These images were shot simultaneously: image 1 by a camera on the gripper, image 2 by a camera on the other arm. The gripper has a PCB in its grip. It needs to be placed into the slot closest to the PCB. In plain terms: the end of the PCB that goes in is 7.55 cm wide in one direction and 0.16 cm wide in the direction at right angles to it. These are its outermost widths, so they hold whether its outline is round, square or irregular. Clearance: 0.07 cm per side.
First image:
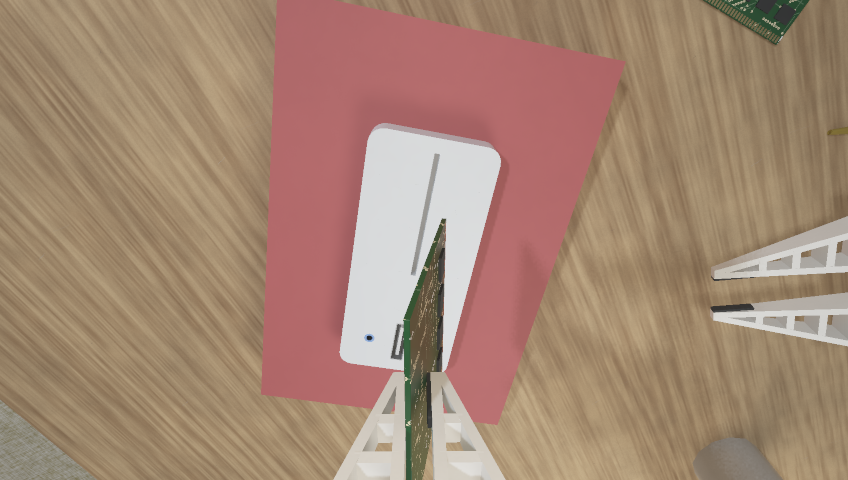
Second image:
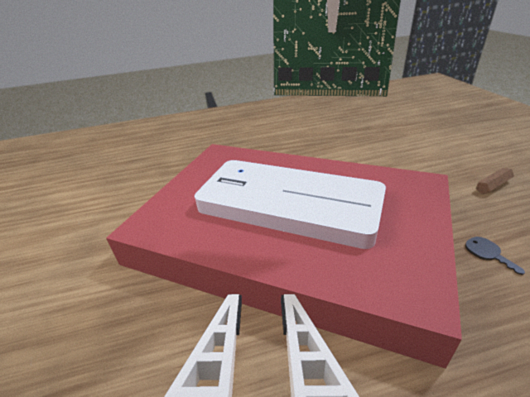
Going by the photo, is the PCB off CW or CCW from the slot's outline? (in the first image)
It's off 10° CCW.
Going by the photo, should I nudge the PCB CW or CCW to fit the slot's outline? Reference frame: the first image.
Nudge it 10° CW.
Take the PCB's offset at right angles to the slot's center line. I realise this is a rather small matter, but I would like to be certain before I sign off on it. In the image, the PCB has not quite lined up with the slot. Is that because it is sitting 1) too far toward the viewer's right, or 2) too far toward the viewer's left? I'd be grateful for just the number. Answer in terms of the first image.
1
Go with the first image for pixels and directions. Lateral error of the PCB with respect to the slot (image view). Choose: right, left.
Right
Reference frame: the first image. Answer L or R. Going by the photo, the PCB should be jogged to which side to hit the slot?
L
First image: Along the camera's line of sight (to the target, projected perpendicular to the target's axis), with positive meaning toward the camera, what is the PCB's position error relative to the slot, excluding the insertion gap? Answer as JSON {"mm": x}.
{"mm": -1.4}
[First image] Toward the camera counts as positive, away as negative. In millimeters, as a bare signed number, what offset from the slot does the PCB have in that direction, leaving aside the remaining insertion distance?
-1.4
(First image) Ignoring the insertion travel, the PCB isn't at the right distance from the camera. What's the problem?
It's too far from the camera.
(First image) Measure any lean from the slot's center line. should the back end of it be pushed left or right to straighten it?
right
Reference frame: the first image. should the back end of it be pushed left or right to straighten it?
right
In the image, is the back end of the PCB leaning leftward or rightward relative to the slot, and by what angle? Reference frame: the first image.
Leftward, 11°
